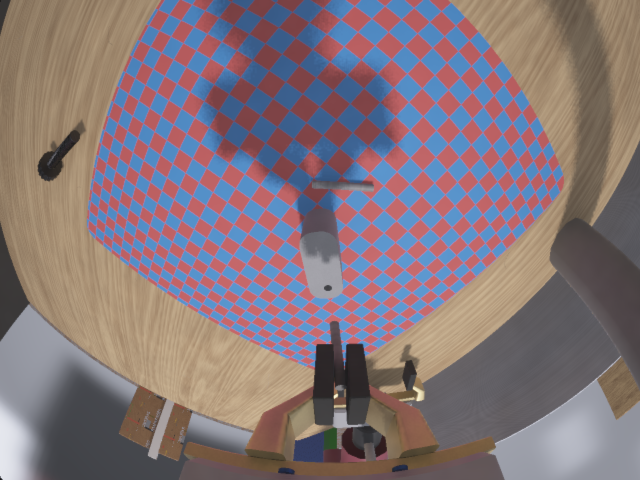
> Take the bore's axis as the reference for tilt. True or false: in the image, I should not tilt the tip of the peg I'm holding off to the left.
True

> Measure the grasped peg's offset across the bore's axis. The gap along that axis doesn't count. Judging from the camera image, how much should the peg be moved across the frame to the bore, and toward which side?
3.8 mm toward the left

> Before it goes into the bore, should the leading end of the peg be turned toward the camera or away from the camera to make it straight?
toward

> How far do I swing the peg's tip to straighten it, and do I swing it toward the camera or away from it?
4°, toward the camera

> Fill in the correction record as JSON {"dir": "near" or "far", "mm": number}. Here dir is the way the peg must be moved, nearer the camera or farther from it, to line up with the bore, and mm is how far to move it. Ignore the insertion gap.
{"dir": "far", "mm": 6.8}

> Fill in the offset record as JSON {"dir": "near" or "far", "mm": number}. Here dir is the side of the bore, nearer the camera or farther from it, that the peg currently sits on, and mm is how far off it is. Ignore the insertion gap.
{"dir": "near", "mm": 6.8}
